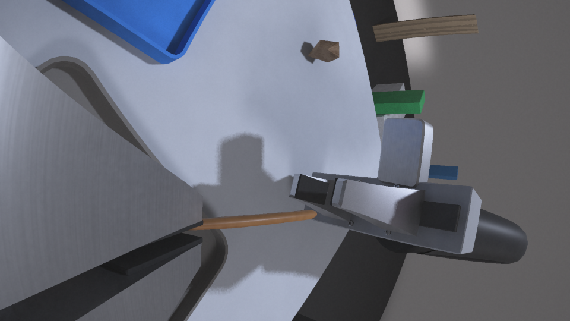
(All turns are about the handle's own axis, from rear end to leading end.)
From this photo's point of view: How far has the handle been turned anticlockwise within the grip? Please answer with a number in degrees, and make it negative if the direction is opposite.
13.0

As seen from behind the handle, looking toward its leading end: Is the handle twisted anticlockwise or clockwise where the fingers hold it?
Anticlockwise
